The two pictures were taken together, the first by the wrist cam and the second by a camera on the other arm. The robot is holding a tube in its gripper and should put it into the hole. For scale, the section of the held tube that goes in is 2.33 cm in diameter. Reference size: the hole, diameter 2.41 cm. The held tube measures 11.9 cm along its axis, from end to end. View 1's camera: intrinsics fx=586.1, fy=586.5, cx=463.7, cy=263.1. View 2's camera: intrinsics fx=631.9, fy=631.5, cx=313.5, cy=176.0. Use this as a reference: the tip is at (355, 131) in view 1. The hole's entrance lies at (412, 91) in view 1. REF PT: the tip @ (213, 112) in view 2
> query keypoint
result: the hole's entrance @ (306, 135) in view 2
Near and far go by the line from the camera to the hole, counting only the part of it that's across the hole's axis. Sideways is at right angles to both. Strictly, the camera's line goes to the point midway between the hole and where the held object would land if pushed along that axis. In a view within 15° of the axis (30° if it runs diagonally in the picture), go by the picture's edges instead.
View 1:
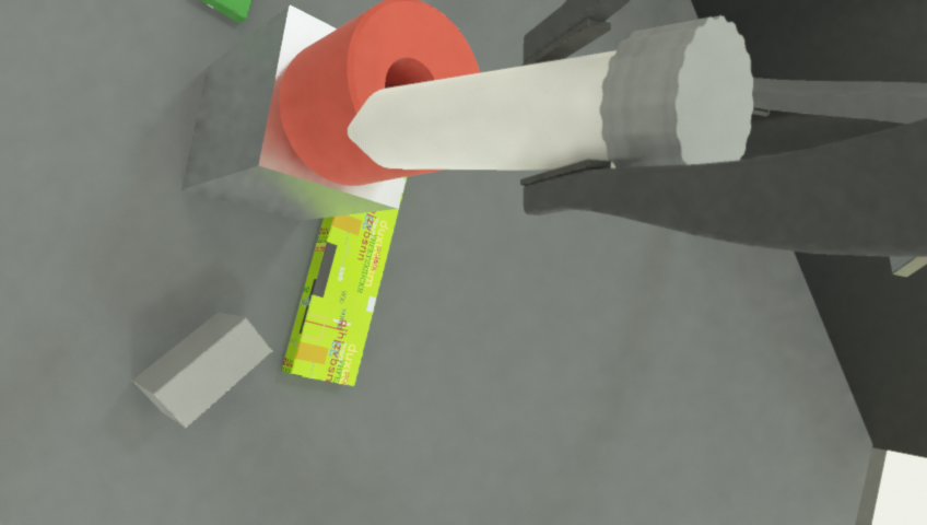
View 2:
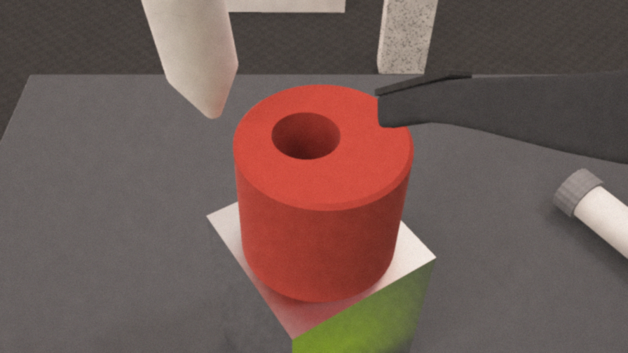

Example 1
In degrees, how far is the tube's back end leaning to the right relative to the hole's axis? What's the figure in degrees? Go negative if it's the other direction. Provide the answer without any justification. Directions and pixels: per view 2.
-5.1
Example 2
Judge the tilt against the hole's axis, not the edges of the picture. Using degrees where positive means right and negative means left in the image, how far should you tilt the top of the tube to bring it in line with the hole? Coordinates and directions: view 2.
5.1°
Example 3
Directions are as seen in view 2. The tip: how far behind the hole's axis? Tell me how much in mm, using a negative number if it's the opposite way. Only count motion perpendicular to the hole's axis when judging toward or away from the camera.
8.6
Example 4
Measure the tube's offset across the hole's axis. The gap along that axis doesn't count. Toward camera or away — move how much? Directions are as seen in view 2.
8.6 mm toward the camera.
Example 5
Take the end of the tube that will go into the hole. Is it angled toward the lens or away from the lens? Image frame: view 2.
Away from the lens
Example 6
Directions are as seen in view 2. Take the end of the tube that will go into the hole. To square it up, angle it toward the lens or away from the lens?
Toward the lens
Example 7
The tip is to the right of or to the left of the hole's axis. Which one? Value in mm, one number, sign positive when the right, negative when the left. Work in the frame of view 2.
-31.5
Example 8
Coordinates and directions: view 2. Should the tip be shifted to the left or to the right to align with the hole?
right
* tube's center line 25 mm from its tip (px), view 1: (400, 128)
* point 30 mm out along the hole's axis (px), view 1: (468, 71)
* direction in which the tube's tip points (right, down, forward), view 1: [-0.67, -0.13, 0.73]
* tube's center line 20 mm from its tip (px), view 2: (202, 69)
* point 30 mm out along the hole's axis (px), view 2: (307, 64)
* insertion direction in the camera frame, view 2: [-0.03, 0.69, 0.73]
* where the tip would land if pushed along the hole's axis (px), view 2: (214, 122)
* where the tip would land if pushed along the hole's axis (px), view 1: (348, 134)
